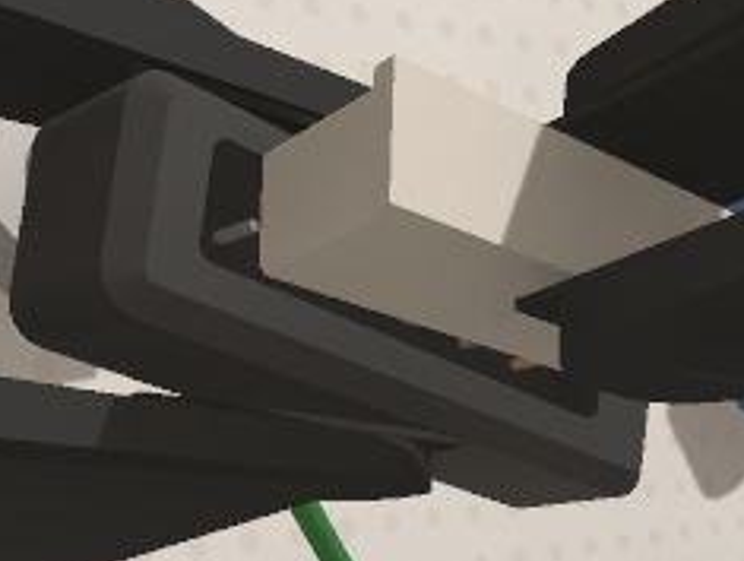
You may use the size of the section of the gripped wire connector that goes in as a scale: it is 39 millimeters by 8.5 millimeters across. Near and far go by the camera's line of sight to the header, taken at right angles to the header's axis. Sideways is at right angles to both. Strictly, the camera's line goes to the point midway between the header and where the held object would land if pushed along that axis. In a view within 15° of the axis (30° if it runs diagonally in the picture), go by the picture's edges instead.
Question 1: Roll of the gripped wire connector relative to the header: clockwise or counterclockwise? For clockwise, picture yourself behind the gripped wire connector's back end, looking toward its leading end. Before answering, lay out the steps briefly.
Across its leading end, its midline runs from (491, 349) to (494, 239)
Matched to the header, that would run from (488, 348) to (497, 240)
So it's rolled about 4° counterclockwise
Answer: counterclockwise

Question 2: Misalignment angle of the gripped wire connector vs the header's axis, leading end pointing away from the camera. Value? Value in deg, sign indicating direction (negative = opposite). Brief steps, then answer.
If it were straight, the gripped wire connector would be seen about 43° from end-on
It's seen about 43° from end-on
Its back end leans 43 - 43 = 0°
Answer: 0

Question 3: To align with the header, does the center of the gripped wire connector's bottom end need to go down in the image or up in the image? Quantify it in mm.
up, 1.2 mm

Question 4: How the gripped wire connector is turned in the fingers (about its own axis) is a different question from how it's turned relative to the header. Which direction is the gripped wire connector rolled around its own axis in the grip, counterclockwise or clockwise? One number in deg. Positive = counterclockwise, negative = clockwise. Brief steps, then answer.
Across its leading end, its midline runs from (491, 349) to (494, 239)
Square in the fingers, that would run from (491, 349) to (494, 239)
So it's rolled about 0°
Answer: 0

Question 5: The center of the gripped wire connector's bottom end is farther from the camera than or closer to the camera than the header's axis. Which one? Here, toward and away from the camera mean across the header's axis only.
closer

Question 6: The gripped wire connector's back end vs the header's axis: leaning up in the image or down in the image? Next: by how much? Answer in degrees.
up, 5°

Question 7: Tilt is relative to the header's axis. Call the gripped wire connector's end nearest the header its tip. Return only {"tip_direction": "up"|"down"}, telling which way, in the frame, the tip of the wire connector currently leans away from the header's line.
{"tip_direction": "down"}

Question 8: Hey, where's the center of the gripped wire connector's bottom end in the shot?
(492, 294)

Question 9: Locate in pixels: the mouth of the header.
(427, 294)

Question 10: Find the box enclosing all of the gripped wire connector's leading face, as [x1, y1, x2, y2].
[256, 149, 676, 408]

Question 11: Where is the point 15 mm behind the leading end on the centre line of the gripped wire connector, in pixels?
(631, 238)

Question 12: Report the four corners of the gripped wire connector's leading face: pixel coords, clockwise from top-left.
(261, 149), (676, 310), (675, 408), (256, 274)

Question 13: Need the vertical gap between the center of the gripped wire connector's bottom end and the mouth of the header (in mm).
9.9 mm

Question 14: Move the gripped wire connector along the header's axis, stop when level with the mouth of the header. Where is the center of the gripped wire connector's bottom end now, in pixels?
(410, 315)

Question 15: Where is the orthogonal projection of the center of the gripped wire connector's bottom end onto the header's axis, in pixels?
(510, 271)
